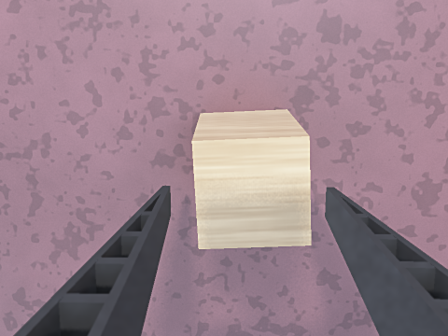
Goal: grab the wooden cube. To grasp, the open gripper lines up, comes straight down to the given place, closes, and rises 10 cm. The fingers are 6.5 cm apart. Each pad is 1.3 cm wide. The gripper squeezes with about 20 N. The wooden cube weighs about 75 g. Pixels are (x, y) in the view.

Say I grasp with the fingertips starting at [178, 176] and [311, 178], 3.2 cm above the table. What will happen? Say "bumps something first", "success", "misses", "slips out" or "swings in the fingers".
success
